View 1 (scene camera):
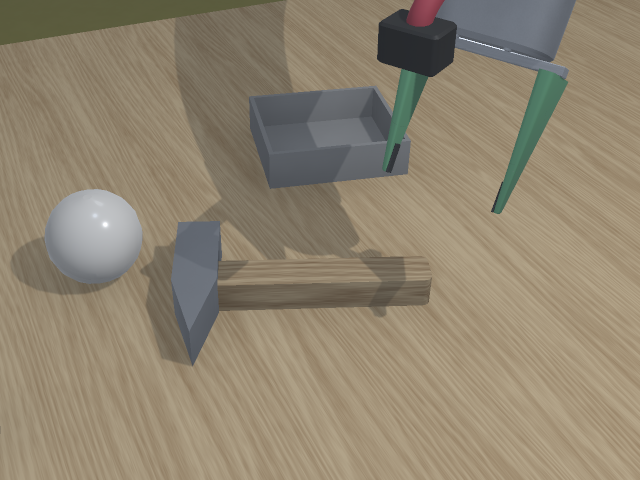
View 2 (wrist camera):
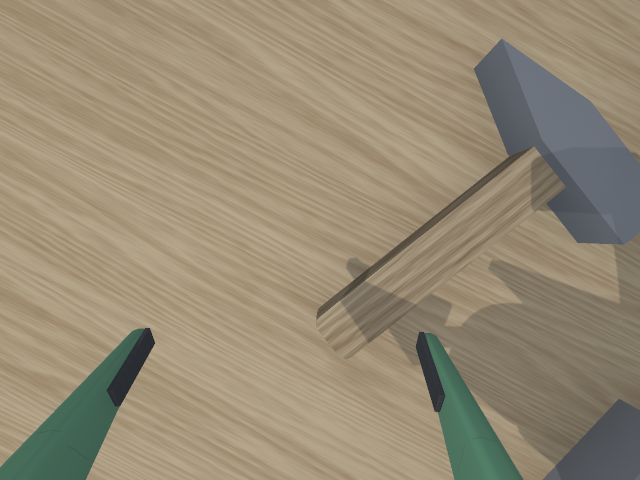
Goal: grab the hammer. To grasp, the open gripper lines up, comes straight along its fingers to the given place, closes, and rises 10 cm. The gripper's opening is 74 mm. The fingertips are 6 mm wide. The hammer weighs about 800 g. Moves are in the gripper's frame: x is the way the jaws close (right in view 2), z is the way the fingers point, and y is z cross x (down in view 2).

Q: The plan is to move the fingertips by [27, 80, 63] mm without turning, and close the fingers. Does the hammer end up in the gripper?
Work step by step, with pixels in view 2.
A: Open fingertips: [285, 350] and [416, 352]
Their height above the table: 17 mm
Way in: clear.
The fingers overlap it by 6 mm from their tips.
They only catch its edge, so the first finger pushes it aside.
Answer: No
